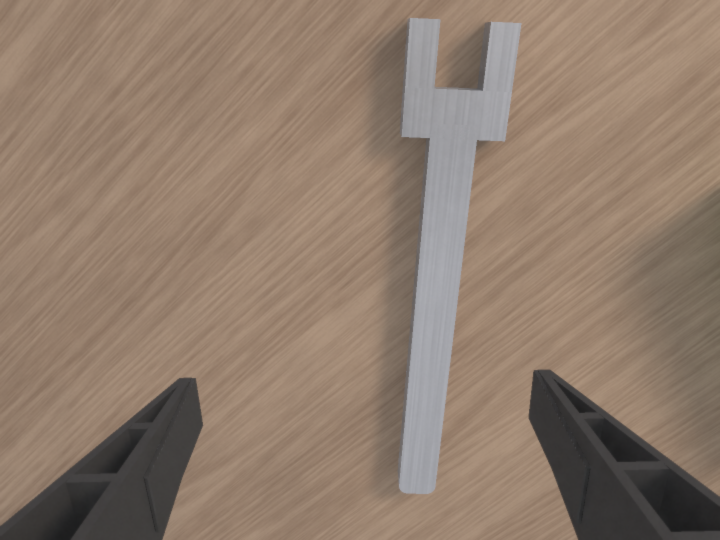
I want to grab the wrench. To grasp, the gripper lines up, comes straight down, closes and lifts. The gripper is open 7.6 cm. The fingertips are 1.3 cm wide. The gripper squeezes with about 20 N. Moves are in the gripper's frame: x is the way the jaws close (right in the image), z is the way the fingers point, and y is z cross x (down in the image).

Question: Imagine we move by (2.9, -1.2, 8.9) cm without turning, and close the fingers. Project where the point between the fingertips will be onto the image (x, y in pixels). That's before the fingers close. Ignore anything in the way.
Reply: (438, 227)

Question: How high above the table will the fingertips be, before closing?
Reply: 0.4 cm

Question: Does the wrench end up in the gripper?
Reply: Yes.

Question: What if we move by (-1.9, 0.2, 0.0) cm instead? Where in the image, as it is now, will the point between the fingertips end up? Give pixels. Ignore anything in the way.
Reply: (281, 406)

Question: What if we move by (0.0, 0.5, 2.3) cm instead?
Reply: (364, 363)

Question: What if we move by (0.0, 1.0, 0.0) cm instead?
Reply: (365, 432)

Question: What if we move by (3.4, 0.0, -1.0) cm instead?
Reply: (525, 422)

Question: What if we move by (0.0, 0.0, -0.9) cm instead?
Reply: (365, 422)

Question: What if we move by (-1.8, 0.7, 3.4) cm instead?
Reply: (300, 352)

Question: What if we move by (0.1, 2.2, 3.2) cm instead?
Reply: (369, 395)

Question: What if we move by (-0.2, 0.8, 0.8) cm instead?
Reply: (356, 408)
